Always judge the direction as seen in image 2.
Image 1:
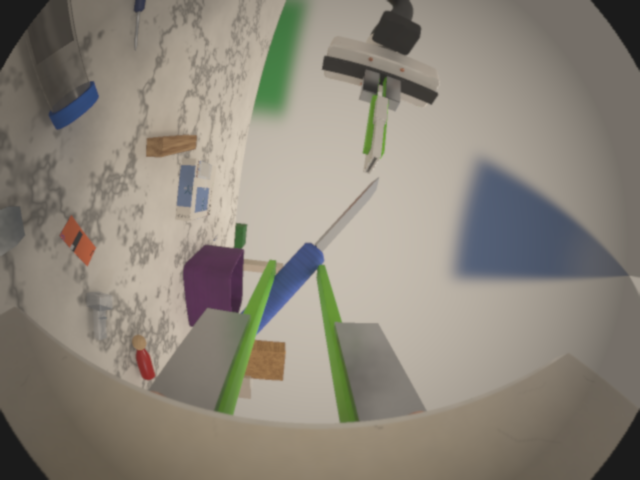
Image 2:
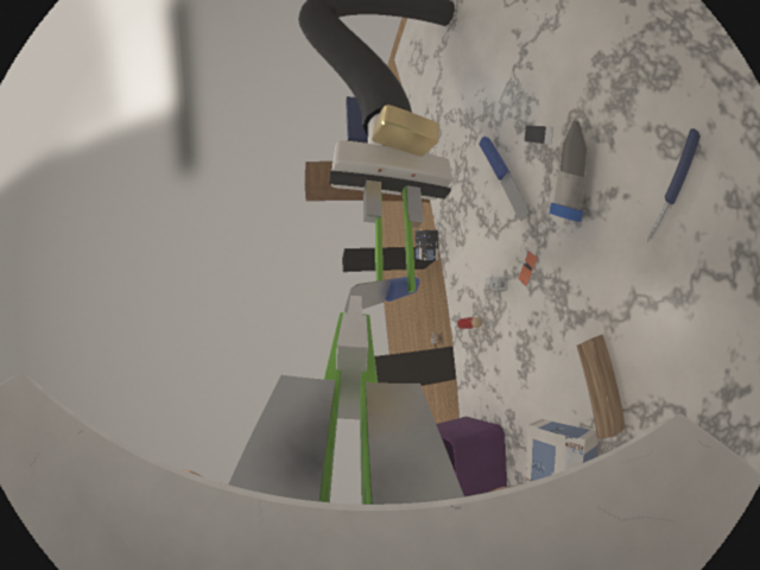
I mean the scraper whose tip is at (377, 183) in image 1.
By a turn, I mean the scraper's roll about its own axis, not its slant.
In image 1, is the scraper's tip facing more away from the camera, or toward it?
away
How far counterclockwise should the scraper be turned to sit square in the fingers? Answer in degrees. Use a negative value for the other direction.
15
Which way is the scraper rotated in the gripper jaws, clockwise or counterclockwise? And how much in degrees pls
clockwise, 15 deg
